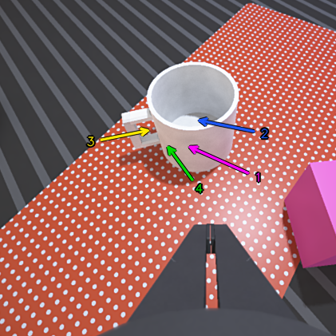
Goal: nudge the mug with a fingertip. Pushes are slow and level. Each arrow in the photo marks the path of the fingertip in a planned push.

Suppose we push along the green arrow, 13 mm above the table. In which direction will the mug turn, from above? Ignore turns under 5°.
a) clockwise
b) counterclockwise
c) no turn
a
